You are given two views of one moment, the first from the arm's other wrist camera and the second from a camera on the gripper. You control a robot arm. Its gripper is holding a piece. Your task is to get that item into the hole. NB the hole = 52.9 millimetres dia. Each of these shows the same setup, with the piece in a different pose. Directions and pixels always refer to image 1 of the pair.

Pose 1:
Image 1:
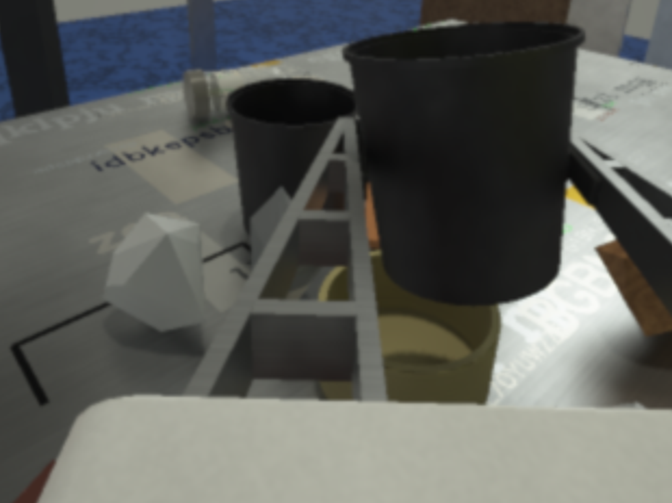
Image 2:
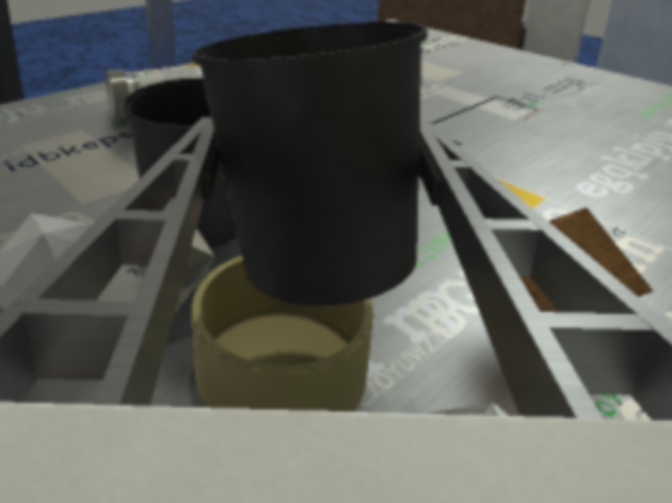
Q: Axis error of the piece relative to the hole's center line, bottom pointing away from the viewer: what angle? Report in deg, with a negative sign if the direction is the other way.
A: -6.1
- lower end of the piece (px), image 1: (468, 257)

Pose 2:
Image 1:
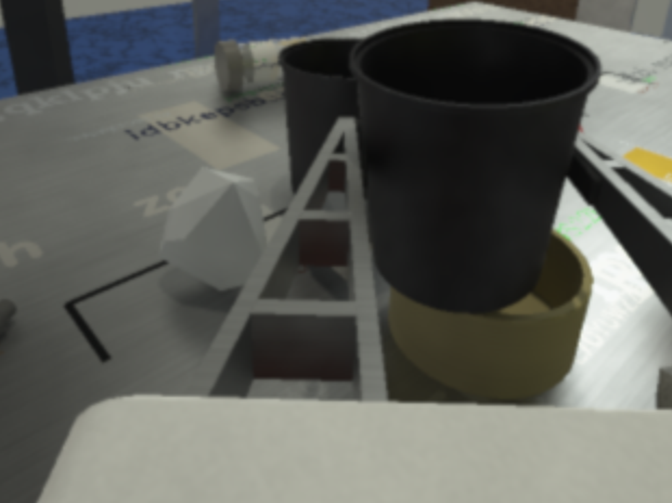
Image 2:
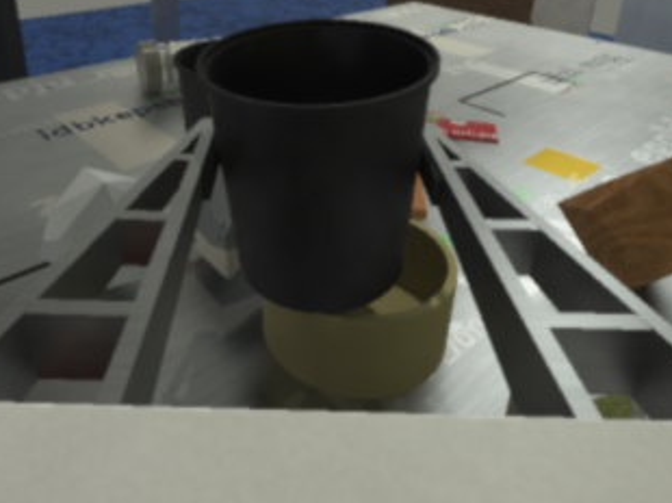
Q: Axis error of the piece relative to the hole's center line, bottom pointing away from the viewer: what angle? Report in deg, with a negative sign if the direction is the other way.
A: 5.0
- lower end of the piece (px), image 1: (454, 252)
